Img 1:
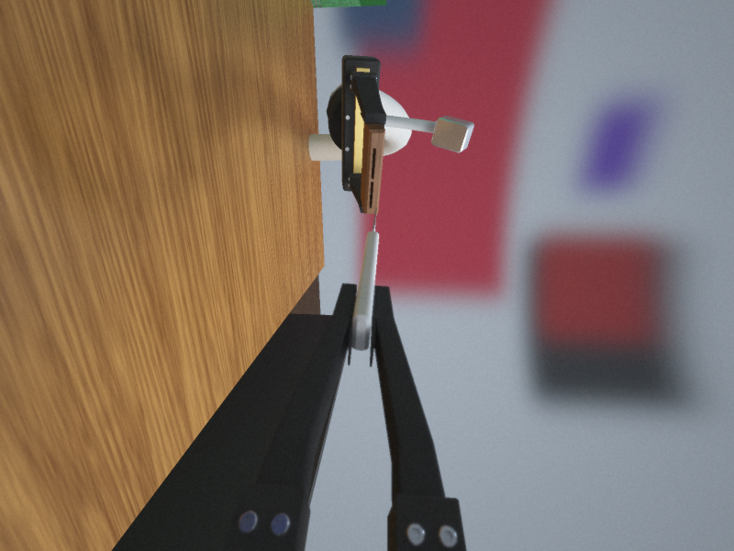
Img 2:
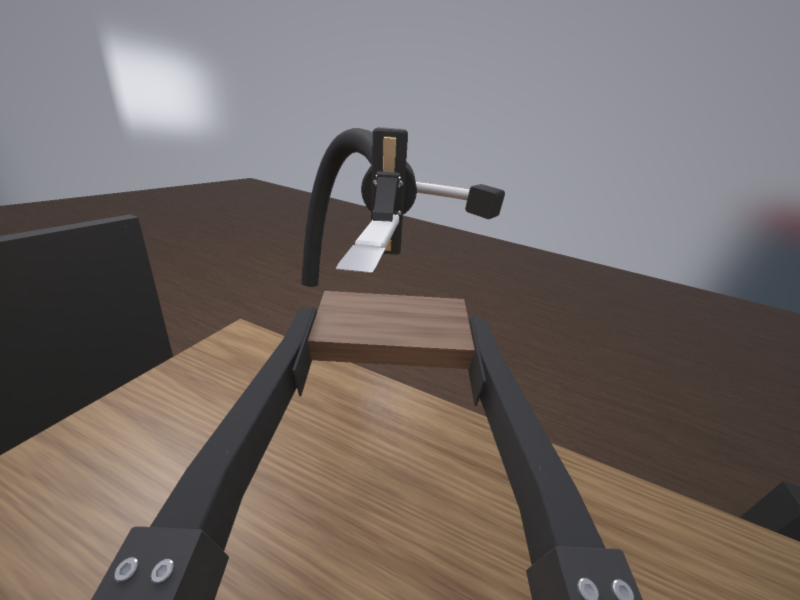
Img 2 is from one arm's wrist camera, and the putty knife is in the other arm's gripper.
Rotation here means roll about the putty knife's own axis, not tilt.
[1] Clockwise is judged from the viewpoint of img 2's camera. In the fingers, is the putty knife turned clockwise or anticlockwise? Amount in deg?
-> 0 degrees

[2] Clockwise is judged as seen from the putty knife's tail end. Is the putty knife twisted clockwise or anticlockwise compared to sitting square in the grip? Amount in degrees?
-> 0 degrees
